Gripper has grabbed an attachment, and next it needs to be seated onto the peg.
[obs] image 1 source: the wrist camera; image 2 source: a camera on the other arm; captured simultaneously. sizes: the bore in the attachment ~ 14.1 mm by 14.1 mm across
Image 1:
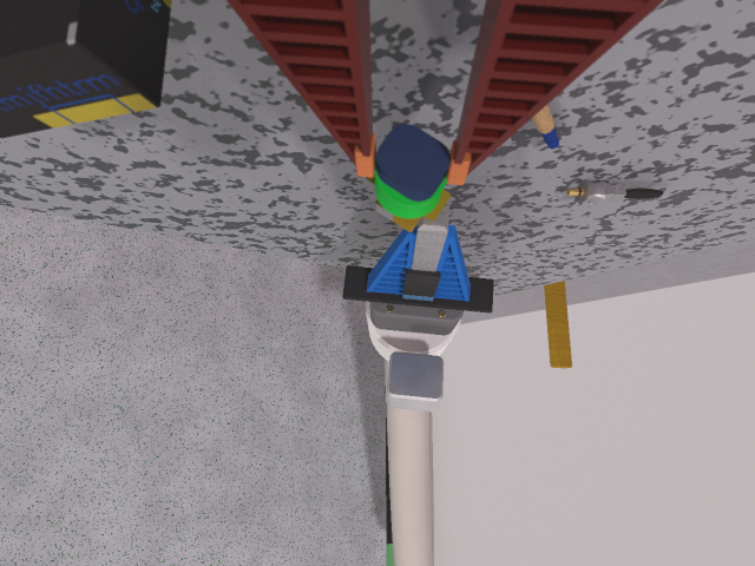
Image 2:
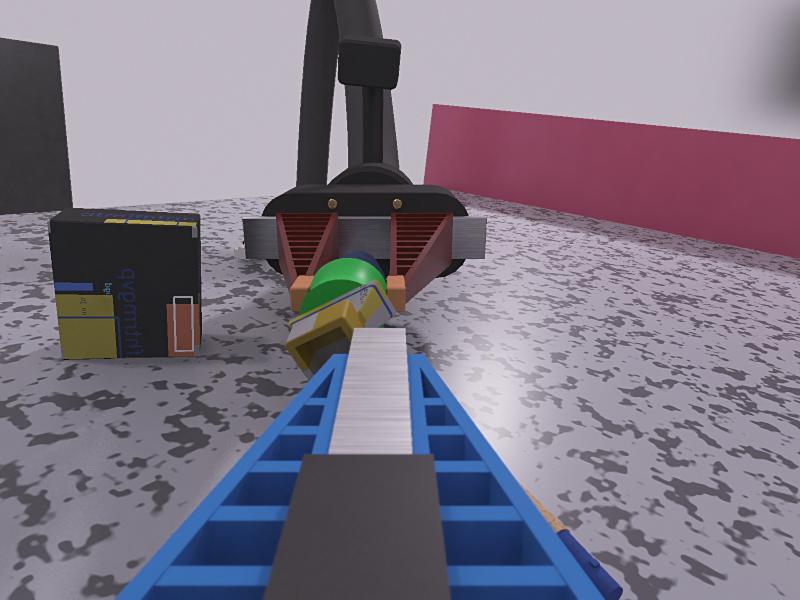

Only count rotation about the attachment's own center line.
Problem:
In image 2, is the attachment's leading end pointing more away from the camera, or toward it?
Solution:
toward

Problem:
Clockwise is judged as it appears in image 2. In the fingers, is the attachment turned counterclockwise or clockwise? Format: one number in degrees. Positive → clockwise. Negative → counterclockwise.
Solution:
-28
